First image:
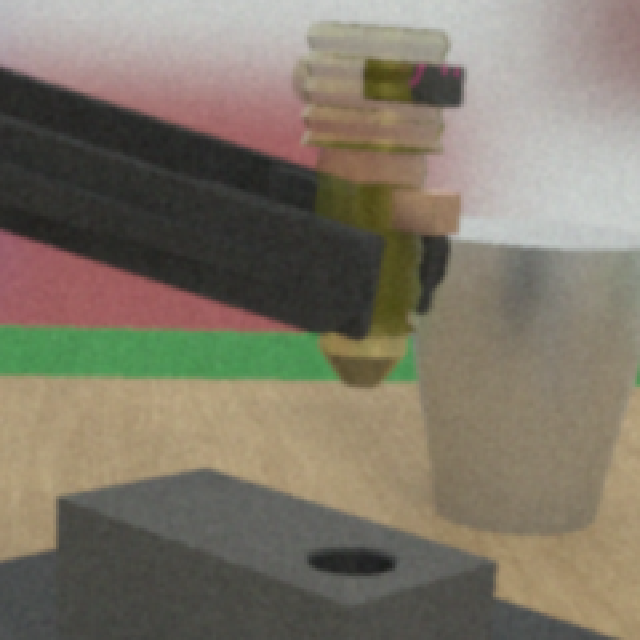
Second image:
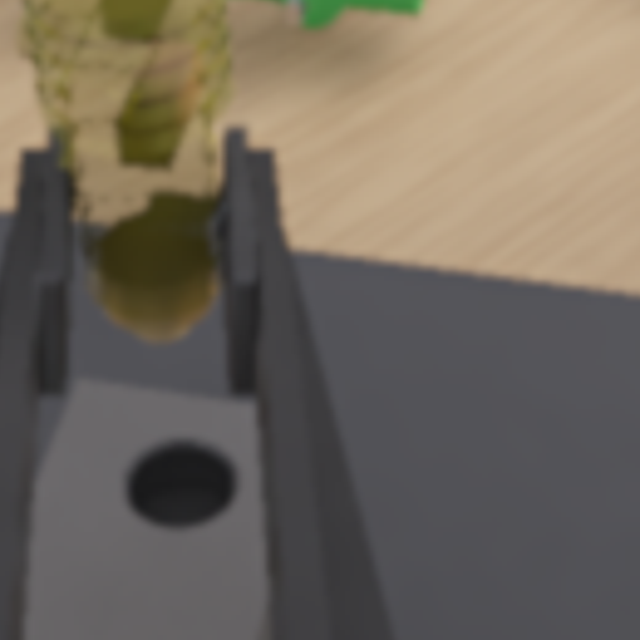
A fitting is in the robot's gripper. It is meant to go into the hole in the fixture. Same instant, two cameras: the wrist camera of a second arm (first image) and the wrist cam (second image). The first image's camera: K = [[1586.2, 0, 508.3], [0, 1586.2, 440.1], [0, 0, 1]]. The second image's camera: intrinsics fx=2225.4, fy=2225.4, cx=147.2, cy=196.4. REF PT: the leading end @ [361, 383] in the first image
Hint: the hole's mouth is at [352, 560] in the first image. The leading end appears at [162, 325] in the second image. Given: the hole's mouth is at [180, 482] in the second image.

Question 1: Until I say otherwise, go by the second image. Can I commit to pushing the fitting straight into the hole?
Yes. It's lined up and straight, so guide it straight in.
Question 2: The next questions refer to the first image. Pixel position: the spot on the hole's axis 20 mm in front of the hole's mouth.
[359, 408]
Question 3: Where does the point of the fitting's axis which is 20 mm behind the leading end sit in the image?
[369, 222]
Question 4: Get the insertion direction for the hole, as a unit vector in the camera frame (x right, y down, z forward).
[-0.07, 0.97, 0.23]
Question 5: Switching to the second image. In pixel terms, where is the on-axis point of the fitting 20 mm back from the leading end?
[144, 169]
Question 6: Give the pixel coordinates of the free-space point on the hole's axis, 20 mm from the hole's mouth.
[165, 348]
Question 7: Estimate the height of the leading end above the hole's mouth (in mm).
23
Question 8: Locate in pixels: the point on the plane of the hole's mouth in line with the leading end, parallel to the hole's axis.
[179, 482]
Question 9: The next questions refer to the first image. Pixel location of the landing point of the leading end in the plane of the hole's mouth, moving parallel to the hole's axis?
[352, 560]
